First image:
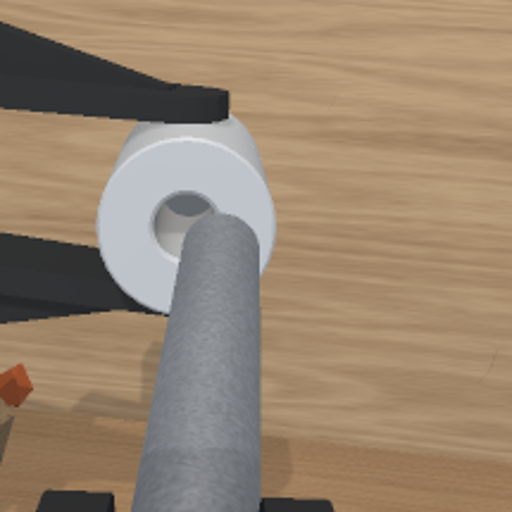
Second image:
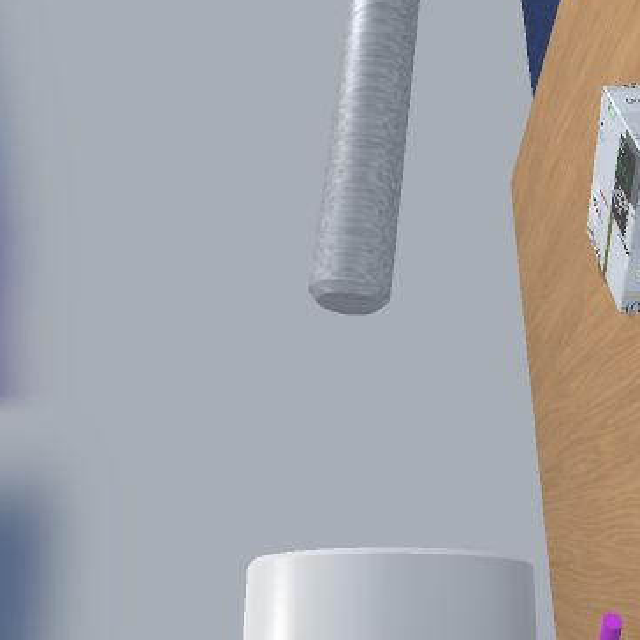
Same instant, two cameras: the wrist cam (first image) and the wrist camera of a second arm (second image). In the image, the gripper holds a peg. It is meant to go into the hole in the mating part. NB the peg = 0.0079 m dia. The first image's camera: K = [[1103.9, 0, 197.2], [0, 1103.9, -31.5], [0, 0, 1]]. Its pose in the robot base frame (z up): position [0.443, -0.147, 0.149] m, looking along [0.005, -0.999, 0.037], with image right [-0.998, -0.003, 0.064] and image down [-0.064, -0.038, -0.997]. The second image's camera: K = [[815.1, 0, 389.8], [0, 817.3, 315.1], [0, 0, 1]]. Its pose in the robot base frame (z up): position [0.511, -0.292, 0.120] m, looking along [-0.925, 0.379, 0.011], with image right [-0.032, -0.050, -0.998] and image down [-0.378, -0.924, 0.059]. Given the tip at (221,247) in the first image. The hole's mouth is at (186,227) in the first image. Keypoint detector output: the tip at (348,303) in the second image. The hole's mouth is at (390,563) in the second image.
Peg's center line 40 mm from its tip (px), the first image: (201,460)
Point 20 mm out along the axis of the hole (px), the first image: (183,273)
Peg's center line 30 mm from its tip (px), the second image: (378,43)
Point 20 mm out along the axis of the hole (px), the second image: (390,329)
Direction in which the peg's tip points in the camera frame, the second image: [-0.09, 0.94, -0.33]
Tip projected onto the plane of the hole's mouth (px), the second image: (342,567)
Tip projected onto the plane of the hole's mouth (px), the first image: (218,196)

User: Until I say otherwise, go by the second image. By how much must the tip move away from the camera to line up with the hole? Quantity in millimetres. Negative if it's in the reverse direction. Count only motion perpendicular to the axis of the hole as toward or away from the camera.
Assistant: -4.0

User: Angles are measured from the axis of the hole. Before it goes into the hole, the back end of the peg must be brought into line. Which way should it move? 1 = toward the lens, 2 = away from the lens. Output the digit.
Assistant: 2

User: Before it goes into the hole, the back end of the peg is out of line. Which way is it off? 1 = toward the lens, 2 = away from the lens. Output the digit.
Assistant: 1
